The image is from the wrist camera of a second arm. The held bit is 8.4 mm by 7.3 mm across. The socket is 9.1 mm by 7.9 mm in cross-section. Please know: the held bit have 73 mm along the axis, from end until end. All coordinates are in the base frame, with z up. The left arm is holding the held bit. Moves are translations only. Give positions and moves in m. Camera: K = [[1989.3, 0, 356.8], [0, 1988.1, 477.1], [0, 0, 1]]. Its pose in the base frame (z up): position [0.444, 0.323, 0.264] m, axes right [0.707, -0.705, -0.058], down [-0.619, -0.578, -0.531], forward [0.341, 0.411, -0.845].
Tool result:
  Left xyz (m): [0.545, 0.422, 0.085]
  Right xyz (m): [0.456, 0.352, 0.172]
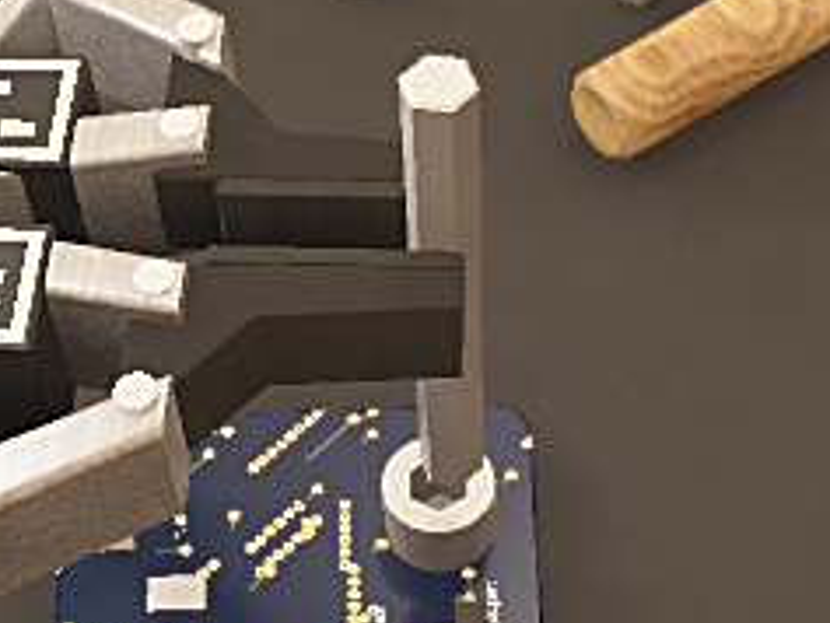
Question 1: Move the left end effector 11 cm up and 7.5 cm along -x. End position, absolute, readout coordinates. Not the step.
[0.470, 0.422, 0.195]
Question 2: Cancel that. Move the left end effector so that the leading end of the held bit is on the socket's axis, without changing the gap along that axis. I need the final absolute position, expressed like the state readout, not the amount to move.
[0.547, 0.426, 0.085]
